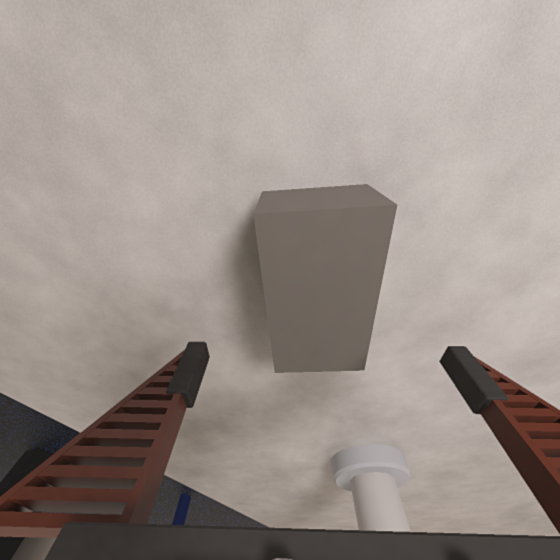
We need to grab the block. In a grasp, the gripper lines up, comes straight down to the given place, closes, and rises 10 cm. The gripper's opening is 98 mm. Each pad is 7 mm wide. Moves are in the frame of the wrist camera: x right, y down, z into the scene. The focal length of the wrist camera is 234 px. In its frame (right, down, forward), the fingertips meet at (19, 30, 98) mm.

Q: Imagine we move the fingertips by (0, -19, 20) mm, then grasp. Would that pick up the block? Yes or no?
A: Yes

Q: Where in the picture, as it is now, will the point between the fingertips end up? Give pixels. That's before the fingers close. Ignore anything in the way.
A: (318, 301)

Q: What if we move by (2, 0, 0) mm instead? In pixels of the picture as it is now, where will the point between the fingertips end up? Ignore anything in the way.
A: (329, 351)

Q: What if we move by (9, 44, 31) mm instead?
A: (329, 413)

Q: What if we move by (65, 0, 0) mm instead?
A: (480, 351)

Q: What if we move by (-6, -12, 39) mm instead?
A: (301, 310)

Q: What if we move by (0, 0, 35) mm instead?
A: (312, 332)

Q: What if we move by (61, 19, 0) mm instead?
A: (470, 395)
